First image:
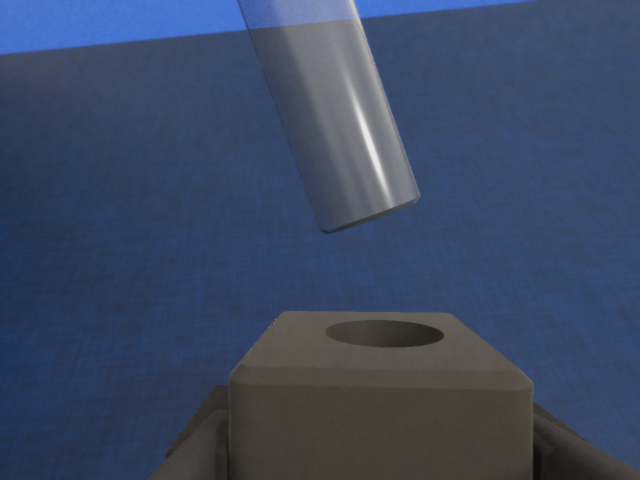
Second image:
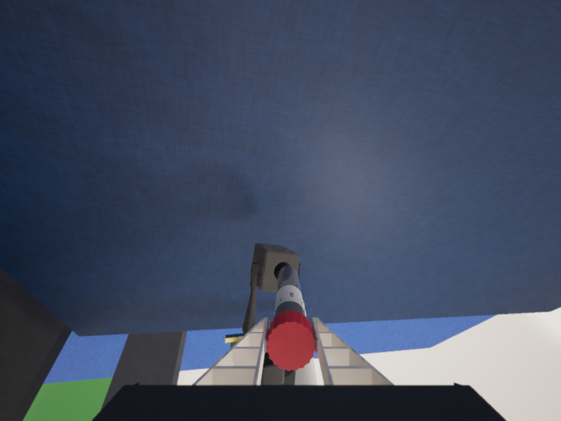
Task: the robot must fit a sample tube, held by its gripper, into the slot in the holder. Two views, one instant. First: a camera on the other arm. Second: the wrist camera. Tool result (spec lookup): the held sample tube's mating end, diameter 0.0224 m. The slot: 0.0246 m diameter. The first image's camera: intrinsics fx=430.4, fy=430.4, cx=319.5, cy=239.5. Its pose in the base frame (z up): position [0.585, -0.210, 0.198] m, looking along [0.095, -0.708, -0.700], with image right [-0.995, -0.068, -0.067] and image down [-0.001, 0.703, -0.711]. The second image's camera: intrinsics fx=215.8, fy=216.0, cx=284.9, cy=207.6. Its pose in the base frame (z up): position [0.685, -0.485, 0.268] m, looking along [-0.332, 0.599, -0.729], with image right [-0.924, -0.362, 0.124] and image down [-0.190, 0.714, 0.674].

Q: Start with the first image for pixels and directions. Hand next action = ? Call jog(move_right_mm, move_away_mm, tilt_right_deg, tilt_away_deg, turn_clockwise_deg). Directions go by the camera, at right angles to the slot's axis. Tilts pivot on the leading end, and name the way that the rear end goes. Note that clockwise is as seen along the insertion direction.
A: jog(2.6, -2.2, 19, 5, 0)
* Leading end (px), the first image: [370, 218]
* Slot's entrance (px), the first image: [383, 331]
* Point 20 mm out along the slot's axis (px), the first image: [383, 235]
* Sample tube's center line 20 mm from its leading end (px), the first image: [339, 128]
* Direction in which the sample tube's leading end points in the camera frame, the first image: [0.34, 0.94, 0.05]
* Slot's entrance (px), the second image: [283, 271]
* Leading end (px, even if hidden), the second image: [288, 274]
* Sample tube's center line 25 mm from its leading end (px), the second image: [288, 282]
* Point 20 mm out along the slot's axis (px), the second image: [288, 276]
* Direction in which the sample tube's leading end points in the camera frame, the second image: [0.00, 0.00, 1.00]
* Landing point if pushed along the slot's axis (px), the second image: [281, 269]
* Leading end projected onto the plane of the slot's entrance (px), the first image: [370, 329]

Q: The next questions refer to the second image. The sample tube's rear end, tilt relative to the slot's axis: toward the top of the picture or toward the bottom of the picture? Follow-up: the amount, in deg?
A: 0°

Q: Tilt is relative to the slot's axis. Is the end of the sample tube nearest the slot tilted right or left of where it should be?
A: right
